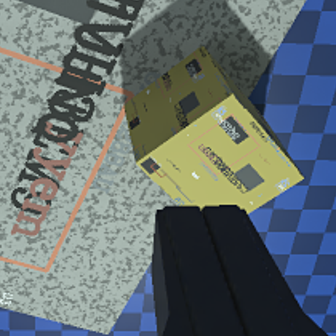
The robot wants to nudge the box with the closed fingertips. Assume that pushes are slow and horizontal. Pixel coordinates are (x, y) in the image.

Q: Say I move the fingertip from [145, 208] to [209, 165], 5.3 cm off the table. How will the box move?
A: It slides along with almost no turn.
